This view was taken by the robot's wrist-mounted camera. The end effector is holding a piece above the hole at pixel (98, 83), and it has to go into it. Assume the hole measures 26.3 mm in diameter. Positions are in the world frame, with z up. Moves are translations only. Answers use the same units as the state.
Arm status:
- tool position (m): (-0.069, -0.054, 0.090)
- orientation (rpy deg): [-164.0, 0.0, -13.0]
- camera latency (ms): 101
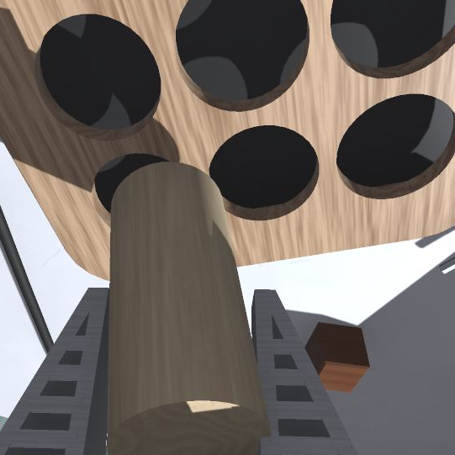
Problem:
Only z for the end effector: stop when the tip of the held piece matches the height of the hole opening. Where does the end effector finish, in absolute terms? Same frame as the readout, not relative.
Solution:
(-0.069, -0.054, 0.077)
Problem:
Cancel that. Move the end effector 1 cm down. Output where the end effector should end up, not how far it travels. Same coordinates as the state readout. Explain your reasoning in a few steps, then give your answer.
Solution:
Now at (-0.069, -0.054, 0.090)
Move by (0.000, 0.000, -0.010)
x: -0.069 + 0.000 = -0.069
y: -0.054 + 0.000 = -0.054
z: 0.090 - 0.010 = 0.080
Final answer: (-0.069, -0.054, 0.080)
